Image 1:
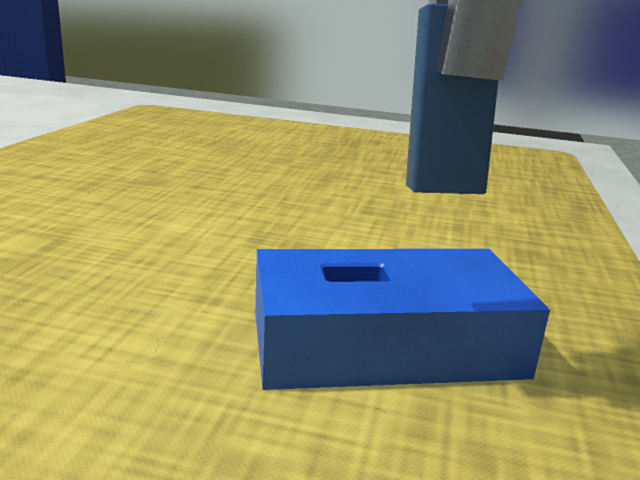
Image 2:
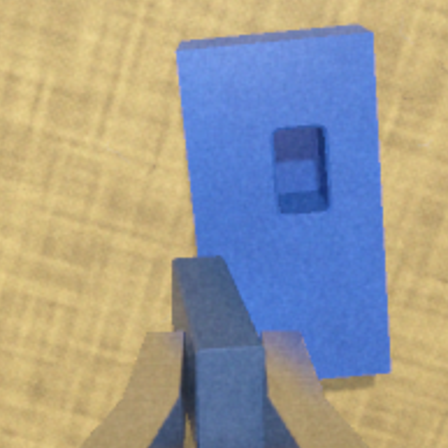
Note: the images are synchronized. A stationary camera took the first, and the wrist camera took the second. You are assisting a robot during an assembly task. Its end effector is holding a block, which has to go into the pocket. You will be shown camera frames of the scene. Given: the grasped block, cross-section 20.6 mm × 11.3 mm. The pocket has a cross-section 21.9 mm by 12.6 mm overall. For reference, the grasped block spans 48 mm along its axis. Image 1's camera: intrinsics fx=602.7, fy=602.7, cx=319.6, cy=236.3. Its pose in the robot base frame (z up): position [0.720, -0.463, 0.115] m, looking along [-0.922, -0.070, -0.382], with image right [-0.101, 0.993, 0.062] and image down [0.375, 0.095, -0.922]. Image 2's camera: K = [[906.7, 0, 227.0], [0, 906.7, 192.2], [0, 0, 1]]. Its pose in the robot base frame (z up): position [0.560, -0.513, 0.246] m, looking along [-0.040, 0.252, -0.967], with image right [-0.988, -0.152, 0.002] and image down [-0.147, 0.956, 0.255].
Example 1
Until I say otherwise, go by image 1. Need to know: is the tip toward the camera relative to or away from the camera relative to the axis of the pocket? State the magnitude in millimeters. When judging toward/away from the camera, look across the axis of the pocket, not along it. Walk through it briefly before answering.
Image 1: tip at (444, 190), pocket at (356, 272)
Image 2: tip at (198, 302), pocket at (301, 172)
Let g be the gap along the axis, d the offset away from image 1's camera, and s the offset to the right in image 1
s ≈ 24.0 mm
In image 1 it looks 25.3 mm out along the axis: 0.9 g + 0.43 d - 0.03 s = 25.3
In image 2 it looks -29.8 mm across the axis (right is positive): 0.85 d - 0.53 s = -29.8
Solving: g = 38.5 mm, d = -20.1 mm
Final answer: 20.1 mm toward

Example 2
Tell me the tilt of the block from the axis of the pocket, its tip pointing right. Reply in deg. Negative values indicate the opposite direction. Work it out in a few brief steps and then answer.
Tip at (444, 190)
30 mm back along its center line: (455, 79)
If it were straight, that would be at (461, 81)
The difference has a component of 5.1 px left
At about 3.83 px/mm, that's 5.1 / 3.83 = 1.3 mm
Its tail end leans asin(1.3 / 30) = 2° that way, so its tip points right
Final answer: 2

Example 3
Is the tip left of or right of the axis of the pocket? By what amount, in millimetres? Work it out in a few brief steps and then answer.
Tip at (444, 190), pocket at (356, 272)
Gap along the axis ≈ 38.4 mm
Pushed straight in, it lands at (427, 309)
Its miss has a component of 74.9 px right
Scale that way ≈ 3.12 px/mm
Offset = 74.9 / 3.12 = 24.0 mm
Final answer: 24.0 mm right

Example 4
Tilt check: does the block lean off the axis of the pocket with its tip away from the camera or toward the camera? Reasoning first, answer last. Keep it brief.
Tip at (444, 190)
30 mm back along its center line: (455, 79)
If it were straight, that would be at (461, 81)
The difference has a component of 2.1 px away from the camera
At about 0.53 px/mm, that's 2.1 / 0.53 = 4.0 mm
Its tail end leans asin(4.0 / 30) = 8° that way, so its tip points toward the camera
Final answer: toward

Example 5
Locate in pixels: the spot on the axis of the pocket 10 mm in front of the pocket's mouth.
(358, 245)

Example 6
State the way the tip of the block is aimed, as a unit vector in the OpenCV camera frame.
[-0.04, 0.97, 0.25]

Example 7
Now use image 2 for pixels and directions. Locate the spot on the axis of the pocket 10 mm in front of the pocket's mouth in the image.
(305, 182)

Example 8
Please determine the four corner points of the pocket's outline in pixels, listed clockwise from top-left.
(273, 131), (324, 127), (329, 212), (280, 216)

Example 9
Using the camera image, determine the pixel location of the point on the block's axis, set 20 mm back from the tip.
(209, 339)

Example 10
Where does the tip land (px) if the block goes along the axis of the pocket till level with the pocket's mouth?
(202, 246)
